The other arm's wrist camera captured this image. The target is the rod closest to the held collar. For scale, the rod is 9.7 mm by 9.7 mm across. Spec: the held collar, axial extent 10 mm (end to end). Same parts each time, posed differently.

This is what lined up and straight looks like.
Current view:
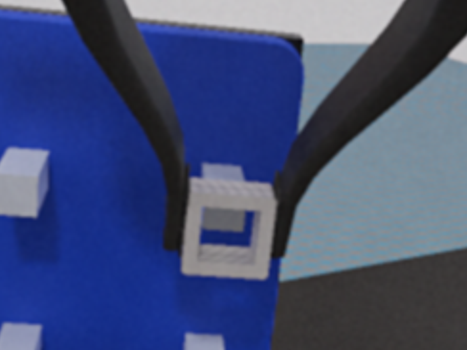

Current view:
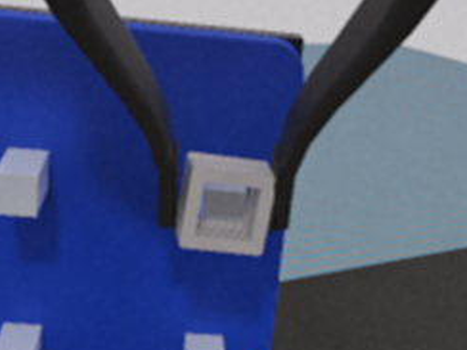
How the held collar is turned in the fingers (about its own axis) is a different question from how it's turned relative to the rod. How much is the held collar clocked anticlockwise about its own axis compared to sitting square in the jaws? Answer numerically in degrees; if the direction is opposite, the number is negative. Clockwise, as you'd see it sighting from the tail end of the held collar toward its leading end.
-8

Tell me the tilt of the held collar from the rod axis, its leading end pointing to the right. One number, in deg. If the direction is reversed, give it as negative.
-5

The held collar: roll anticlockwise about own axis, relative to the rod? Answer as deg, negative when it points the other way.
-4

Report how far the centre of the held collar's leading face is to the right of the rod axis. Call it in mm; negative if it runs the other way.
-0.1

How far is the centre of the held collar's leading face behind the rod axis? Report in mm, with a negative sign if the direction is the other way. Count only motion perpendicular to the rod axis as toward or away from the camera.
-4.6

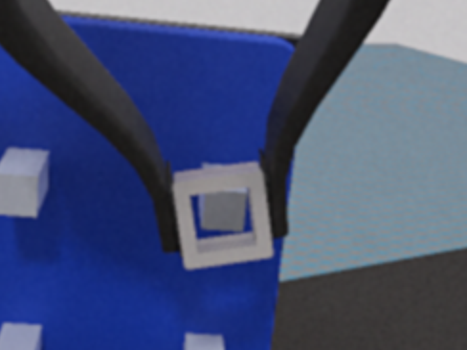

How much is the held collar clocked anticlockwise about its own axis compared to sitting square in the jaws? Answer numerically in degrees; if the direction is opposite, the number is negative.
0

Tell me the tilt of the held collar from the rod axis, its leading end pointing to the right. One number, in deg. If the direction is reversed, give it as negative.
-1

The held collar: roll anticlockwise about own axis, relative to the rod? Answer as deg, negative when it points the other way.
13

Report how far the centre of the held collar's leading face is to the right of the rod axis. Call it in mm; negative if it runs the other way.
-0.7

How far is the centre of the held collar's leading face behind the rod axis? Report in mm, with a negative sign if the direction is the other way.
-4.7

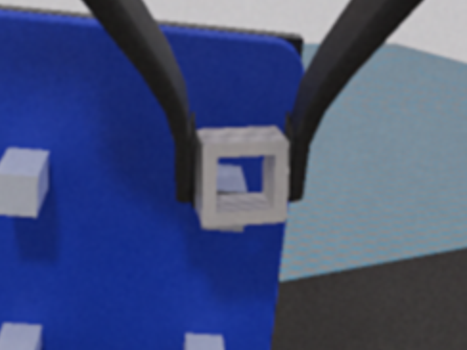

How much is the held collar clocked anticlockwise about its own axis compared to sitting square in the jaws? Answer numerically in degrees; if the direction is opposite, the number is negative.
0

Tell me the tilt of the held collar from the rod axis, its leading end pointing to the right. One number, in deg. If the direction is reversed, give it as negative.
-7

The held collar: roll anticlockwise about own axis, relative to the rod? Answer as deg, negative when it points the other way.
5

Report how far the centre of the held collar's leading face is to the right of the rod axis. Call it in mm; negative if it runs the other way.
4.5

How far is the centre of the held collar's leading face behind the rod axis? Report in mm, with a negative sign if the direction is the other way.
-11.0

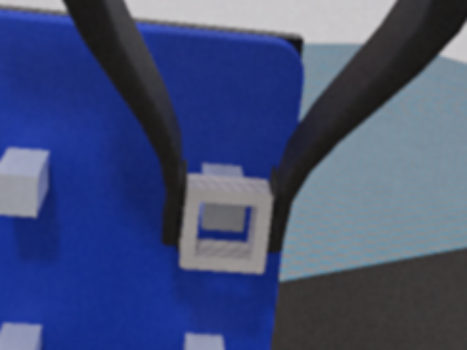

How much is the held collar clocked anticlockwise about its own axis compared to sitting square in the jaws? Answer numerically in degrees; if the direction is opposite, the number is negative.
0

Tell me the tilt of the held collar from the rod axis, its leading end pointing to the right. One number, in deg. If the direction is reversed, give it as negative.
0

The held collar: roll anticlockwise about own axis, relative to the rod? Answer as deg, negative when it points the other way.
0

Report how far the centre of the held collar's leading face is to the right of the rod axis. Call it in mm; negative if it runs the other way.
-0.4

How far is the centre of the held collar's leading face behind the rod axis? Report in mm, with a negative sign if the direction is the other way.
0.1

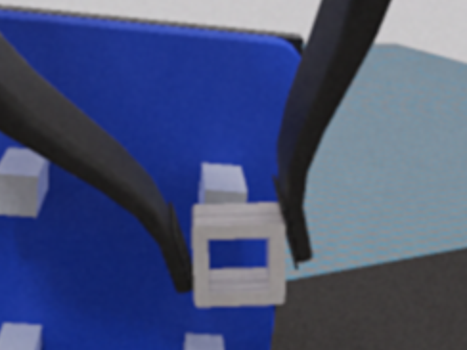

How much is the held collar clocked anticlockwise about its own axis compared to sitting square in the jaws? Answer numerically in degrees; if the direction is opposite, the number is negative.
-13

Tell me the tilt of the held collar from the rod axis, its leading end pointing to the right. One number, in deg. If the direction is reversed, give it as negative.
3

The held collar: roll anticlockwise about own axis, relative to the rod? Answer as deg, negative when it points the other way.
7

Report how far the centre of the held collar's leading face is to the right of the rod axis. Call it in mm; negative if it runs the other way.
1.5

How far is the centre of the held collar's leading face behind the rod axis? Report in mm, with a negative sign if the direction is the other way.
1.4

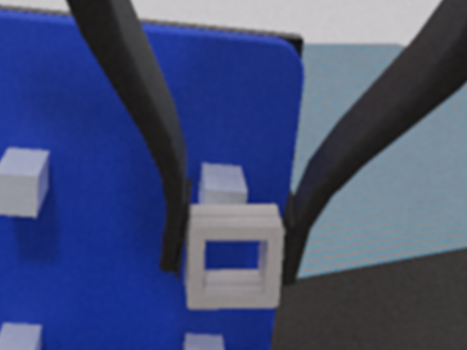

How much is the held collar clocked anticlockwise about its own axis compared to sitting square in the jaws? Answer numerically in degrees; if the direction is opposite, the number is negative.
6

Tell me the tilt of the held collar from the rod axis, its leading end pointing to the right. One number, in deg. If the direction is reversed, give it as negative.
-1

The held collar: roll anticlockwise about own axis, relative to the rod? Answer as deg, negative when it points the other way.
4

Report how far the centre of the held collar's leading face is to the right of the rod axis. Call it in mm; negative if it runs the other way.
0.0

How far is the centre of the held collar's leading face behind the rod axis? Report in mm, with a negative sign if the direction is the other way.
-0.2

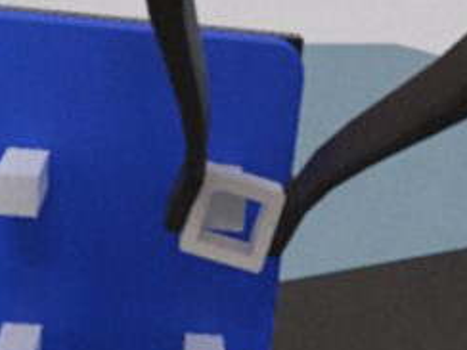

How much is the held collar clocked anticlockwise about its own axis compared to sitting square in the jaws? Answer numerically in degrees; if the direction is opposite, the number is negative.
0

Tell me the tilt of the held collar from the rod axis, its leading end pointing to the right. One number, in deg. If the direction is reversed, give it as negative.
2

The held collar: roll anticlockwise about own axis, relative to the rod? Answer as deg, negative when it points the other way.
-12

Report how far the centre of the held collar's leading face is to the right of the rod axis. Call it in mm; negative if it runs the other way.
1.6

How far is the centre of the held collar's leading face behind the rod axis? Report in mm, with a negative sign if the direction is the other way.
-0.4
